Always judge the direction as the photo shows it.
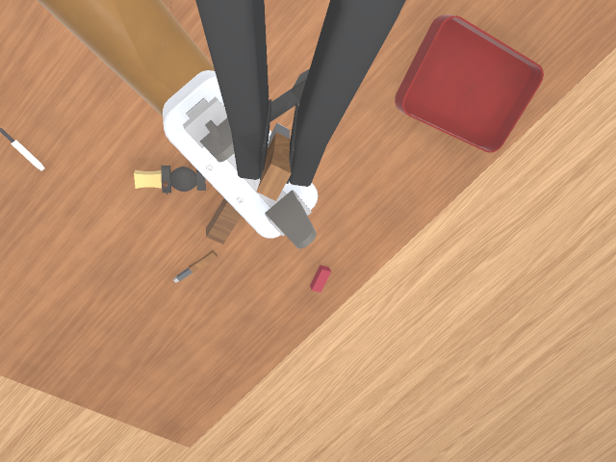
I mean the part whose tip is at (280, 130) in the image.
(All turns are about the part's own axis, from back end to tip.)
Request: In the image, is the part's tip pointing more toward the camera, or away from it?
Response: away
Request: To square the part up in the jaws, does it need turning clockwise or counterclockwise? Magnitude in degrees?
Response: 19.9° counterclockwise
